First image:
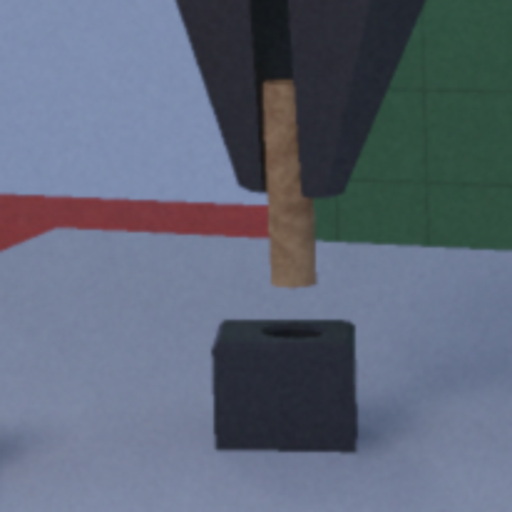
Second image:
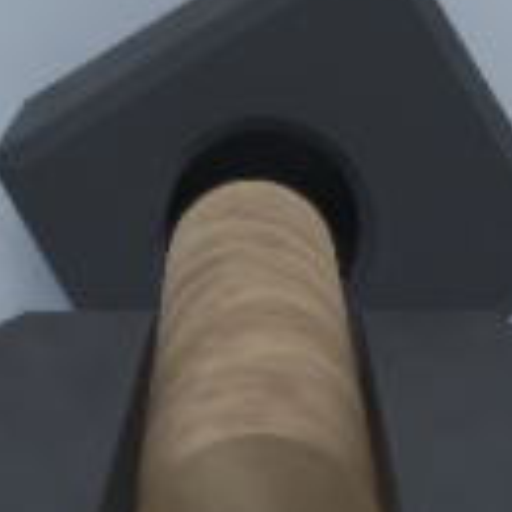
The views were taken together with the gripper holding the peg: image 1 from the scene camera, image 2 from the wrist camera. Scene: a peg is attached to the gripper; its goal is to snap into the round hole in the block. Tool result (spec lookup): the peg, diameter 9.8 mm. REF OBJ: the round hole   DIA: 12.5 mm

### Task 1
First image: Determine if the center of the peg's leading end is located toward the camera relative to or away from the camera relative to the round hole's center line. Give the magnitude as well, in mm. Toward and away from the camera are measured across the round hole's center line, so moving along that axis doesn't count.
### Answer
1 mm toward

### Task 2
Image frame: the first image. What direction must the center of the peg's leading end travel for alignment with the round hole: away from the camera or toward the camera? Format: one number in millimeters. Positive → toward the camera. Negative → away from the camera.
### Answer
-1

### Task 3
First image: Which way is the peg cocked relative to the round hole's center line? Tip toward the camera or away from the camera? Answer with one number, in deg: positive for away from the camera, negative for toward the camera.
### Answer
-0.3

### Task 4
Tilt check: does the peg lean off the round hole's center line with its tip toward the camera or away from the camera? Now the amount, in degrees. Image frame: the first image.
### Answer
0.3° toward

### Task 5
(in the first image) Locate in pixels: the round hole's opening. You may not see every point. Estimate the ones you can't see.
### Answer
(294, 330)

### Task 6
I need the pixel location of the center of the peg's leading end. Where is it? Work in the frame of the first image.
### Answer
(293, 283)

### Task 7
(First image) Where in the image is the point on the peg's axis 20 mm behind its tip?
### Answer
(290, 192)

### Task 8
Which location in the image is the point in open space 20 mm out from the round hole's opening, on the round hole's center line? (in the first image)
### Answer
(291, 240)

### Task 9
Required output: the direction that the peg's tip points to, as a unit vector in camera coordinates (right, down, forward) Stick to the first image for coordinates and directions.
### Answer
[0.05, 1.00, 0.04]

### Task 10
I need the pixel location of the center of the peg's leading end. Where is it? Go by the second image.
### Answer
(251, 267)

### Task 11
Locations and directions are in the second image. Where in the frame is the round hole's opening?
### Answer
(261, 234)

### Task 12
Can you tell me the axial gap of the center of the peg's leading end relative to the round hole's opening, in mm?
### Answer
11

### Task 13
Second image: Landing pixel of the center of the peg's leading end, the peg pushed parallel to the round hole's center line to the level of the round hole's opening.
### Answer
(252, 224)

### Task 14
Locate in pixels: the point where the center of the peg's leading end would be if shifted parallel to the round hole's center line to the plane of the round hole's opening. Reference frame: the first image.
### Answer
(295, 331)
